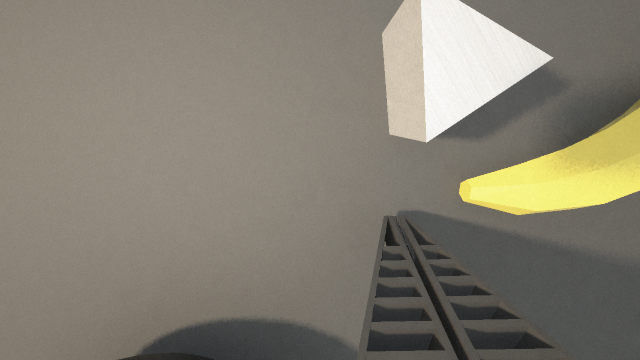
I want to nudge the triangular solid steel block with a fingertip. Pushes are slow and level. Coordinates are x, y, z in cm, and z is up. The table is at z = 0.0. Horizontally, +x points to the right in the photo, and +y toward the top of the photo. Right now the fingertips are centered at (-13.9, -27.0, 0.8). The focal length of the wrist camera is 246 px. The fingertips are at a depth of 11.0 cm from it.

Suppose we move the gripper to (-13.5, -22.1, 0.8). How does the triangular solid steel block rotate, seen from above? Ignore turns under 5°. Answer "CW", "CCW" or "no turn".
CW

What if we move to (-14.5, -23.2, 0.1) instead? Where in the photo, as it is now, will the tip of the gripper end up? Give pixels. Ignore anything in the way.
(380, 139)

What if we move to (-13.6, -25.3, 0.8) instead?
(403, 192)

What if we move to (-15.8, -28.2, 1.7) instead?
(353, 262)

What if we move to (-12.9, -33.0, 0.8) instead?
(405, 337)
